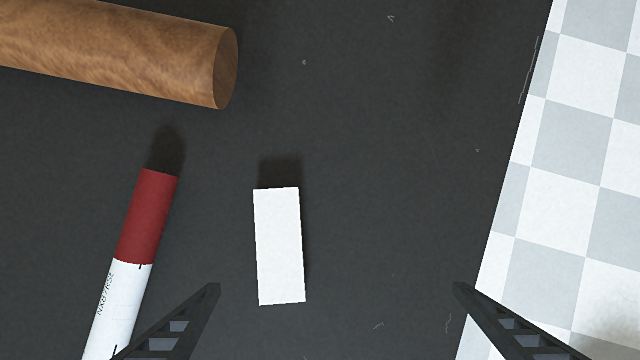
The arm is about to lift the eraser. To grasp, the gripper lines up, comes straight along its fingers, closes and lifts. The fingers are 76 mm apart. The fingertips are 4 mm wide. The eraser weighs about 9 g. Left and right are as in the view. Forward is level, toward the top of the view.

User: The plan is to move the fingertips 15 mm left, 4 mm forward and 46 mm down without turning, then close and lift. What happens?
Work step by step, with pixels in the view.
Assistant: Open fingertips: (214, 257) and (379, 257)
Their height above the table: 5 mm
Way in: clear.
The fingers overlap it by 7 mm from their tips.
Width at the pads: 20 mm
Once gripped, the pads press on it about 5° from head-on.
Weight: about 9 g
Center of mass: (279, 243)
The pads can hold that.
Answer: It's held firmly, and lifts cleanly.

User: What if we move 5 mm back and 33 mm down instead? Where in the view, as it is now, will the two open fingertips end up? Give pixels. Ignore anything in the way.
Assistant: (240, 283) and (420, 283)
